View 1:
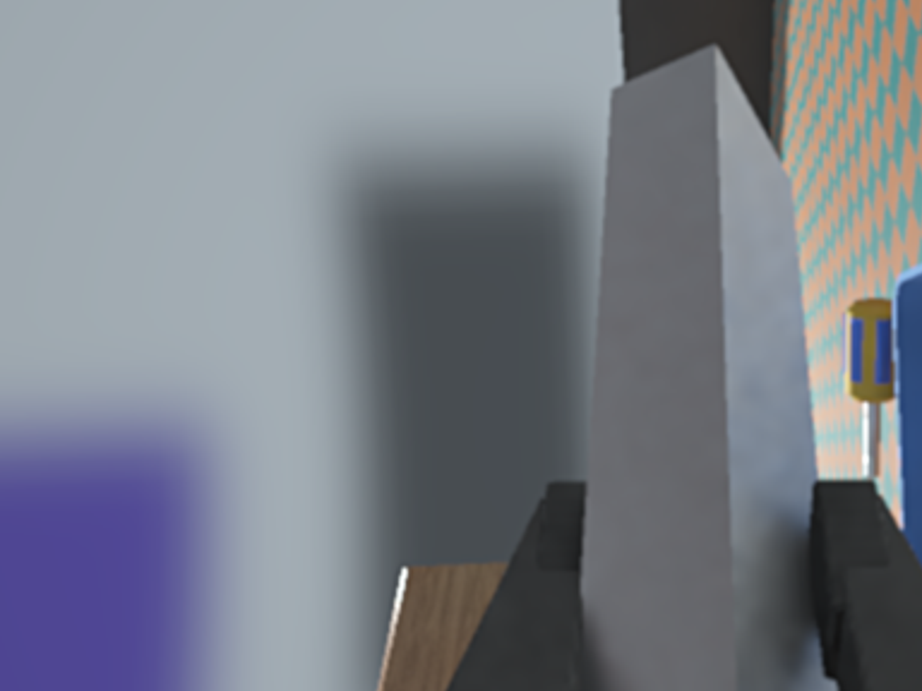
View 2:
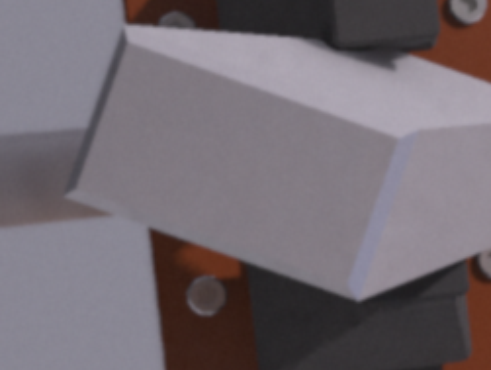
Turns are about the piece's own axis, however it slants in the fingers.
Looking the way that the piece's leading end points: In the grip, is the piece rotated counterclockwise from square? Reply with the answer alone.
Yes

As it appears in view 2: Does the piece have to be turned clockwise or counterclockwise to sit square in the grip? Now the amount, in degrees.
Counterclockwise, 26°

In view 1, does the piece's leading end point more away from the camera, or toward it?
Away

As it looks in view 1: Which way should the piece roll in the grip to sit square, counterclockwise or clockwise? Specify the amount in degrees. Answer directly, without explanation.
Clockwise, 26°

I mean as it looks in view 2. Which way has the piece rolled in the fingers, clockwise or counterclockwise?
Clockwise
